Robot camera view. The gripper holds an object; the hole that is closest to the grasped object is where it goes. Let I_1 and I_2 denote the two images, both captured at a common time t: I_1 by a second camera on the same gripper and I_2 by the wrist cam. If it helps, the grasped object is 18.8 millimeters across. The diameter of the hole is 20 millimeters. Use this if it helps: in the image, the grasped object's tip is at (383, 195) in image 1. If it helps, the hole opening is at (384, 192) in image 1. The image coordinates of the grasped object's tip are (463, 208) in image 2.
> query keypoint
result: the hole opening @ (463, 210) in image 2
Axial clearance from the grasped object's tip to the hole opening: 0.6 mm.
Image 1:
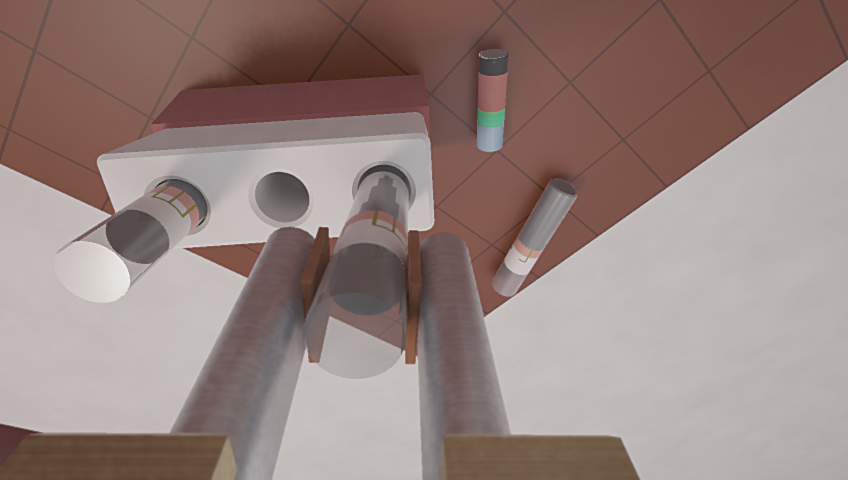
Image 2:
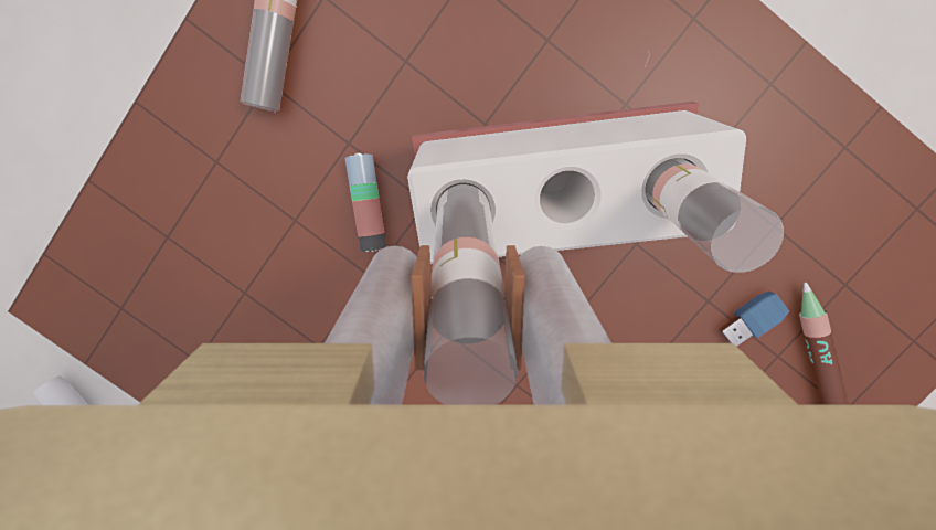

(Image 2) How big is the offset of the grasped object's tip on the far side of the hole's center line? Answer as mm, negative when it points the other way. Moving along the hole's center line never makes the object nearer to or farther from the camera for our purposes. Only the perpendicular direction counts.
-1.2

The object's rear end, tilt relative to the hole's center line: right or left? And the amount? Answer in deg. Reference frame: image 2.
right, 1 degree

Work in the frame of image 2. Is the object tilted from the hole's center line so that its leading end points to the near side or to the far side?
near side
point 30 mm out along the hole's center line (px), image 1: (380, 223)
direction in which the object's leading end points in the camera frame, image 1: [-0.03, -0.38, 0.92]
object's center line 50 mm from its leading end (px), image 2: (466, 276)
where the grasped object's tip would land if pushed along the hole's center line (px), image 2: (463, 207)
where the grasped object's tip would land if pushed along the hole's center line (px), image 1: (383, 195)

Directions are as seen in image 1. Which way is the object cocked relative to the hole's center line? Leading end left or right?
right

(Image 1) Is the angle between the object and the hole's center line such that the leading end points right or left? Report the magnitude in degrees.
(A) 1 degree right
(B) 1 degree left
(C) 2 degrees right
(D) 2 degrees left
C
